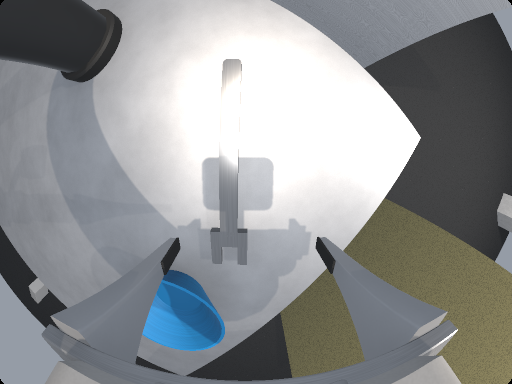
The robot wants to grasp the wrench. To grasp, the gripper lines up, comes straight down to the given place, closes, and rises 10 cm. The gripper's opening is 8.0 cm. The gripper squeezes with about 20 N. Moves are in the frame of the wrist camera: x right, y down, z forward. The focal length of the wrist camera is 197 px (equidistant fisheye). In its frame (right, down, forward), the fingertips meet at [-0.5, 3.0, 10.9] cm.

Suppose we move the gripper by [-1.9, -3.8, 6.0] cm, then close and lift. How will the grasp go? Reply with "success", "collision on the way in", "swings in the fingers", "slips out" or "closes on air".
success

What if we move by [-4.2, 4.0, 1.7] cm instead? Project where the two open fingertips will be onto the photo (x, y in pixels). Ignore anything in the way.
[143, 282] and [246, 291]

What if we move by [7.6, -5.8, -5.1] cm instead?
[350, 106] and [465, 138]
